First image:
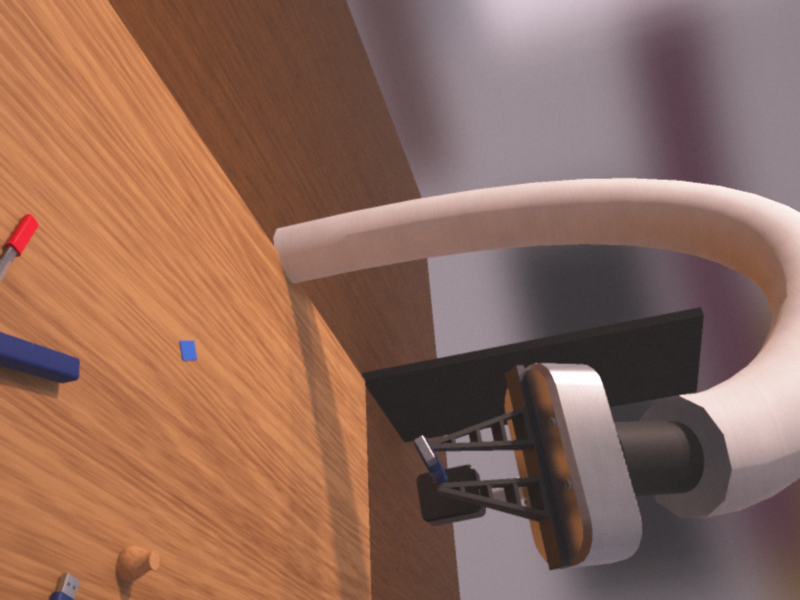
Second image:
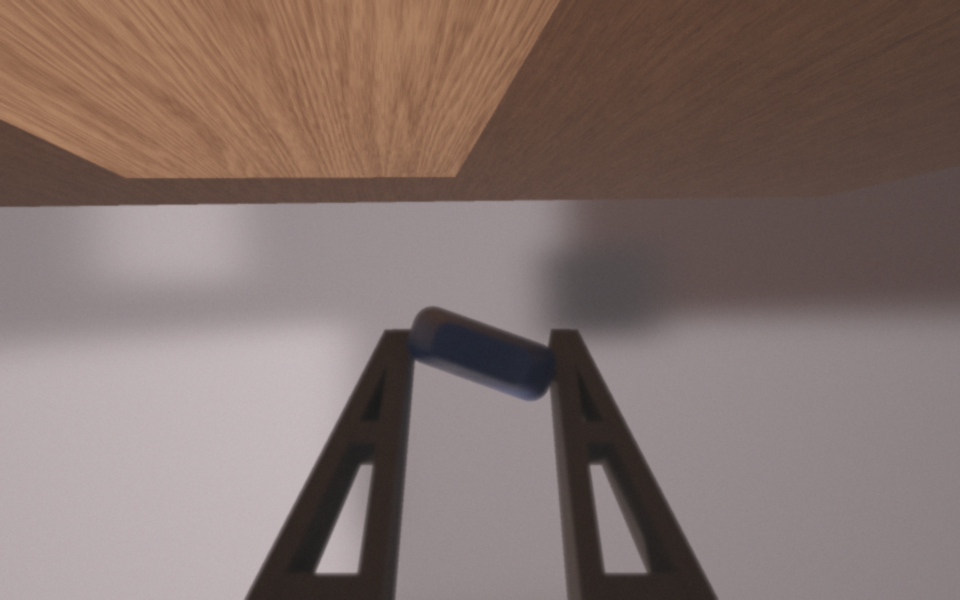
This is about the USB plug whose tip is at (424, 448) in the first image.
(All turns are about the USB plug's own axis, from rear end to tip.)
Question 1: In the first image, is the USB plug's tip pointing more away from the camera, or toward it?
Toward
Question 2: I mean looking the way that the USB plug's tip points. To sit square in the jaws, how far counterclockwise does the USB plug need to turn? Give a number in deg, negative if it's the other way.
20
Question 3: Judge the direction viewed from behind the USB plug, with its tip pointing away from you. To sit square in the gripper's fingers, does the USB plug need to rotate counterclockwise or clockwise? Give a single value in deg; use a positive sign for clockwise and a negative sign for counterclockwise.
-20
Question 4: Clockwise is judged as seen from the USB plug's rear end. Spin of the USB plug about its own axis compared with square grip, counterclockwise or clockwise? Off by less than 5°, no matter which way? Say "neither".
Clockwise
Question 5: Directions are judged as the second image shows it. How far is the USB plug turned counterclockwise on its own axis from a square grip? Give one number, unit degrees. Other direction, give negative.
-20
